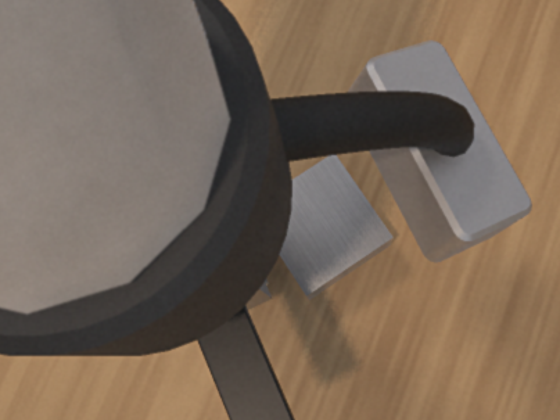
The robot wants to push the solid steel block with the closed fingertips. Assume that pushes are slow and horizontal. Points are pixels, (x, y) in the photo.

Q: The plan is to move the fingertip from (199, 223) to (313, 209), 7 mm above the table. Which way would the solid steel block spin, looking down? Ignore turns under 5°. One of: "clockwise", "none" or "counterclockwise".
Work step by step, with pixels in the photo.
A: In the photo, it goes mostly right.
The center of mass is at (321, 227).
The push's line passes above the center of mass.
Pushing right, above the center of mass, turns it clockwise.
Answer: clockwise
